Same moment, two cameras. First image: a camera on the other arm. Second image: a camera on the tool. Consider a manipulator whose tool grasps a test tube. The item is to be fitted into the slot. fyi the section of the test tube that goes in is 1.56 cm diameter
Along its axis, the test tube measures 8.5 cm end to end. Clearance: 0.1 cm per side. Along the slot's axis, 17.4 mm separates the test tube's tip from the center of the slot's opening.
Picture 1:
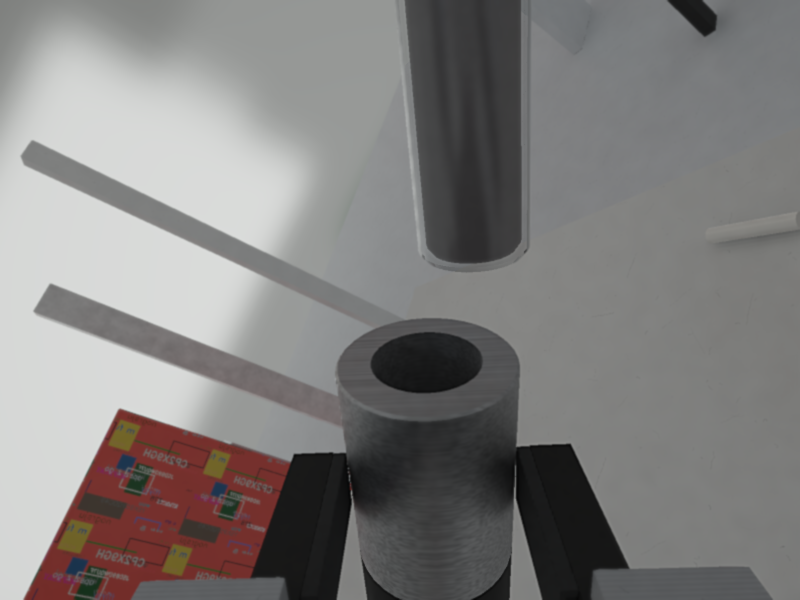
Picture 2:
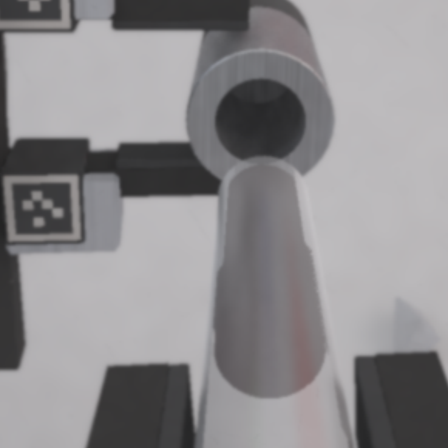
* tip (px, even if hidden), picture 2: [262, 196]
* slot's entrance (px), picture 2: [260, 122]
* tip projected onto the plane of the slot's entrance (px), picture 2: [261, 158]
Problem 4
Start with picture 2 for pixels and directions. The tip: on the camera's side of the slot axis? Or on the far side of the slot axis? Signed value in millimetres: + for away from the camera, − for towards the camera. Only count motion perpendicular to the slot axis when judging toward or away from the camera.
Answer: 7.5
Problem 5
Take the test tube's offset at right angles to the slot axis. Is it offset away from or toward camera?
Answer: Away
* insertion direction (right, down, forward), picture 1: [0.06, 0.90, 0.44]
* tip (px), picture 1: [473, 252]
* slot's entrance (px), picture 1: [426, 359]
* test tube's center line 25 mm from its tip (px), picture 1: [464, 59]
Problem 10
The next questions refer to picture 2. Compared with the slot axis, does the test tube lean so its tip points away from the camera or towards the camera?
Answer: away
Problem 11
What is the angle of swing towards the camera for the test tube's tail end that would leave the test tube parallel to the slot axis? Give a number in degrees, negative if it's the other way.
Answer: -2
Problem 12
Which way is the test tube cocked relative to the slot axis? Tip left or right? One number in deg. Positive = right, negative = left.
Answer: 0
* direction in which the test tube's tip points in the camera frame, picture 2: [0.00, -0.30, 0.95]
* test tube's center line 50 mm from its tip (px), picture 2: [270, 365]
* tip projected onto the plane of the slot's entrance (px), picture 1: [473, 356]
